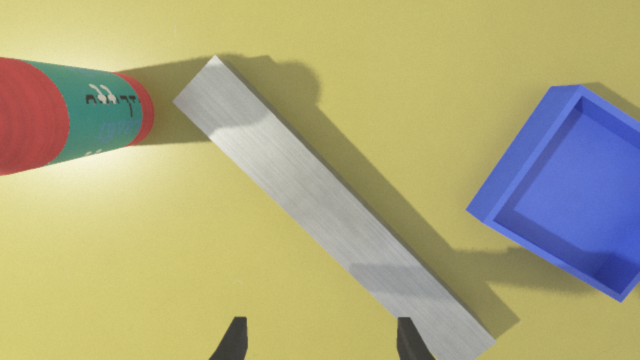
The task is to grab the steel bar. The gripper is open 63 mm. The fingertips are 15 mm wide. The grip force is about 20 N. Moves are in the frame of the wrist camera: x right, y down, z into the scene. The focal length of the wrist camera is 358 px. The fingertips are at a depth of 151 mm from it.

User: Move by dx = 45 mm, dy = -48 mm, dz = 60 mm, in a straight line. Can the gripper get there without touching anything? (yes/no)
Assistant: no

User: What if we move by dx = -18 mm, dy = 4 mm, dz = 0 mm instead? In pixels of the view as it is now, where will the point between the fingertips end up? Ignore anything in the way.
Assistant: (279, 342)
